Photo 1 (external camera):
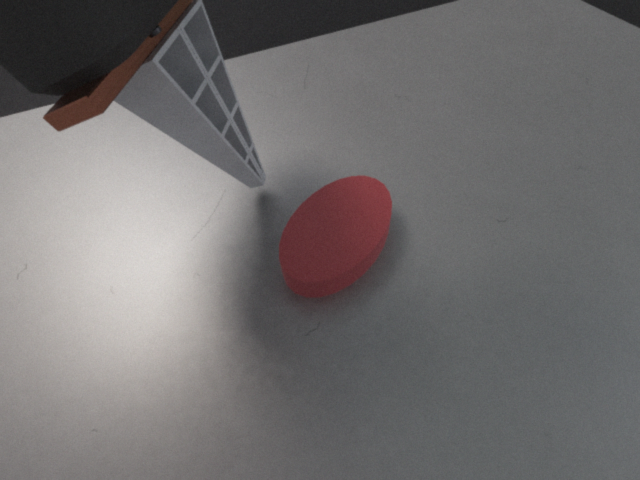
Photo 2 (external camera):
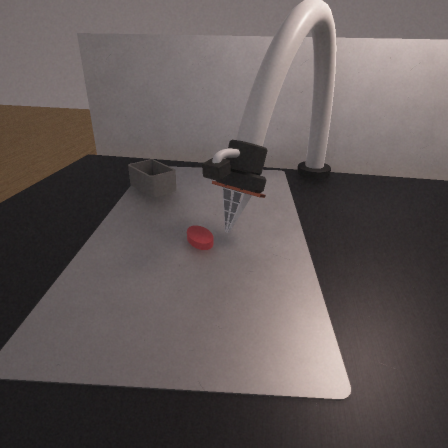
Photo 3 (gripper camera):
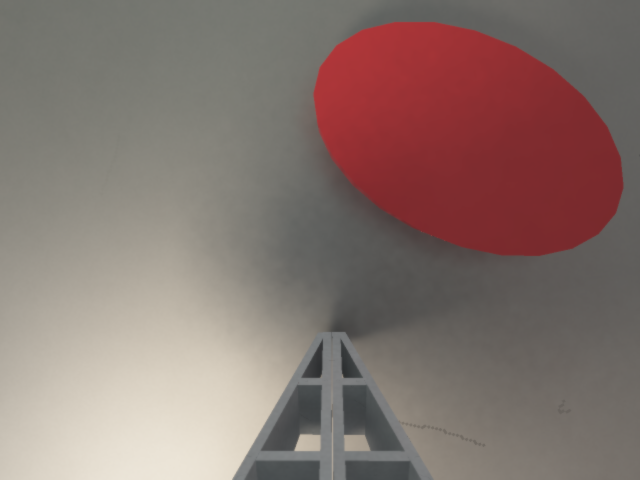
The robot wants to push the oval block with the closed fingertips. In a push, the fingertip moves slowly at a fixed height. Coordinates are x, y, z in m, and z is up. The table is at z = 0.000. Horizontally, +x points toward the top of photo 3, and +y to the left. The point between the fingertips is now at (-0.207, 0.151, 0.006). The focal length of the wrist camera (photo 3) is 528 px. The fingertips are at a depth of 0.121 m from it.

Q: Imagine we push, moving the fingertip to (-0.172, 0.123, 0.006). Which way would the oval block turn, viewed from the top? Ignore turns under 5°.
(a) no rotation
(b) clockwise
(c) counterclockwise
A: c

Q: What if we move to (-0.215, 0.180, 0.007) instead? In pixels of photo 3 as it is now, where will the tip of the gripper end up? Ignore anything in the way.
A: (205, 377)

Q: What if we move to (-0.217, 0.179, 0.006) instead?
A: (207, 386)

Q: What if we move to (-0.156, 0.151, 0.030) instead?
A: (332, 100)
